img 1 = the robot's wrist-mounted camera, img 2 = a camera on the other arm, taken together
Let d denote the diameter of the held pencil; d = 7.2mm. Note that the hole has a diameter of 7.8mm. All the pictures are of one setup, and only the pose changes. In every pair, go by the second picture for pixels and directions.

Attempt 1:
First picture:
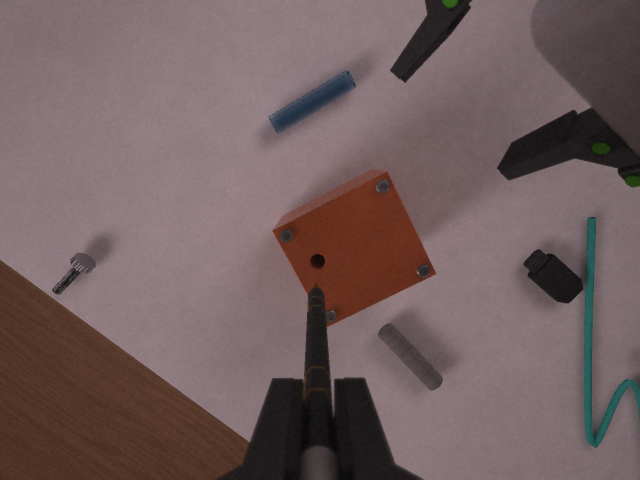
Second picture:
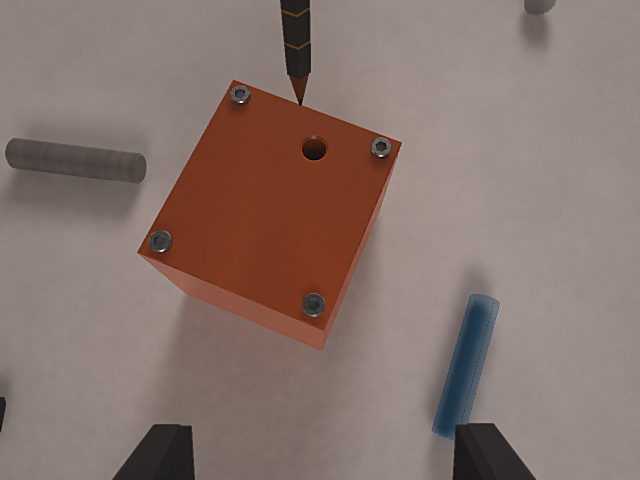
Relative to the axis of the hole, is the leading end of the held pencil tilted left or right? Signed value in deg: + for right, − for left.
0
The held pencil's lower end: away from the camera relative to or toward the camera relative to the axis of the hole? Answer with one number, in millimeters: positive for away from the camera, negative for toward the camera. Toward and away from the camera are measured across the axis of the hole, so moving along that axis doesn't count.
6.3
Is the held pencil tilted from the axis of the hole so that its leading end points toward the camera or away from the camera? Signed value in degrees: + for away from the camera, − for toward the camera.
1
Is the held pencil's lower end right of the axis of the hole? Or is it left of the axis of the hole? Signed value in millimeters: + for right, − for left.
-3.7
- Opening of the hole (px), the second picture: (314, 148)

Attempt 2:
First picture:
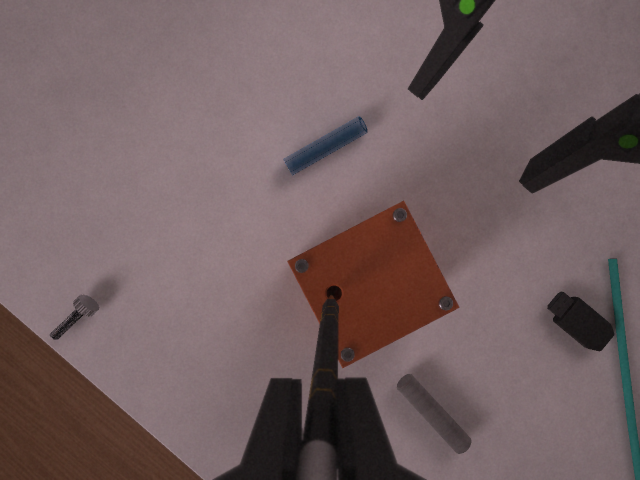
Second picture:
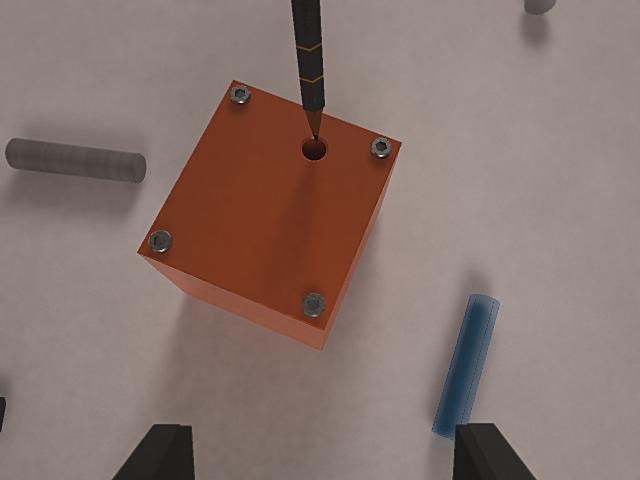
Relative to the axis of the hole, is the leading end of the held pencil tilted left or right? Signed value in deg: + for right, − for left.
3
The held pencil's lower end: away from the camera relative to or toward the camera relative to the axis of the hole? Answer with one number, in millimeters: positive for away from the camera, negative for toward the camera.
1.3
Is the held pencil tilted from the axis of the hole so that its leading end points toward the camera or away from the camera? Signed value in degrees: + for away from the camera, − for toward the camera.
-8
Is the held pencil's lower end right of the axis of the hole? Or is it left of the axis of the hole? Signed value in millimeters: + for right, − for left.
0.7
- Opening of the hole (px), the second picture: (314, 148)

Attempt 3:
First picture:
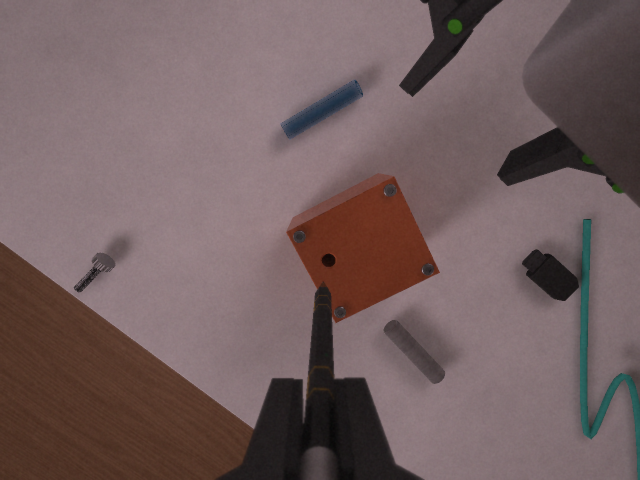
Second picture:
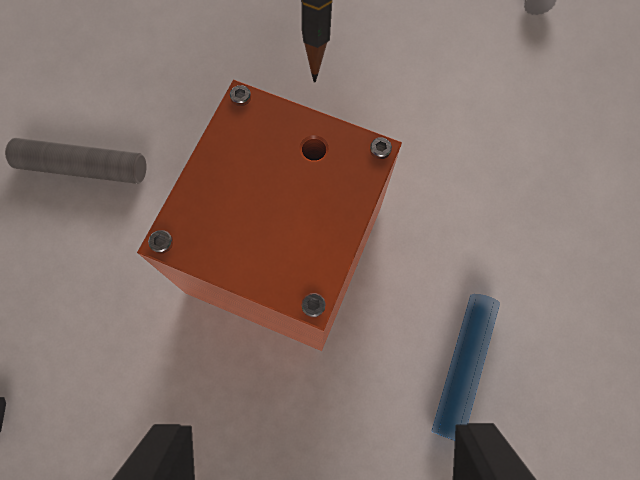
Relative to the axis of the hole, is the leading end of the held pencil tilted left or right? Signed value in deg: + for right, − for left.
-1
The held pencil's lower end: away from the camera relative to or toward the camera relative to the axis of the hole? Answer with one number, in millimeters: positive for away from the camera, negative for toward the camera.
4.9
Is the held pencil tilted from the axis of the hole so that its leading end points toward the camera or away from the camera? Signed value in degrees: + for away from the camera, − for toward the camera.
-1
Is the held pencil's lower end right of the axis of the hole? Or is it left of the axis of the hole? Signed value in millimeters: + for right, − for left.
0.3
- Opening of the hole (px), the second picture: (314, 148)

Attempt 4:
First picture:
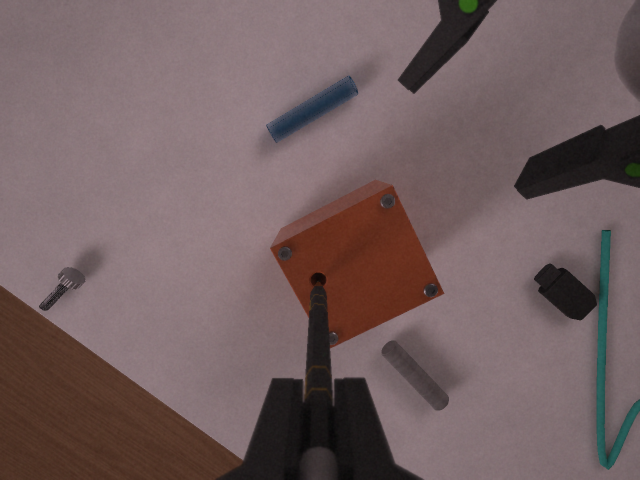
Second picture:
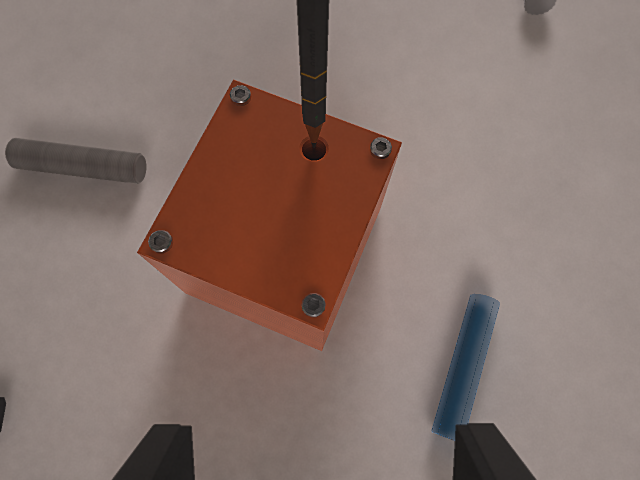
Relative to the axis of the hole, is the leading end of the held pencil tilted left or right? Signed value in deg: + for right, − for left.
0
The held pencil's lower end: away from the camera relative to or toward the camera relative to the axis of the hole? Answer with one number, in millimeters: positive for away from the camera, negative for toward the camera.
0.0
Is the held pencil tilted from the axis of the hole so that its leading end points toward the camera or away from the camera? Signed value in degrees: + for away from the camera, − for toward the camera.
0
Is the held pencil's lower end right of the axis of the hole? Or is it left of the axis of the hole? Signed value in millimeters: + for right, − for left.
0.0
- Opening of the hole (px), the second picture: (314, 148)
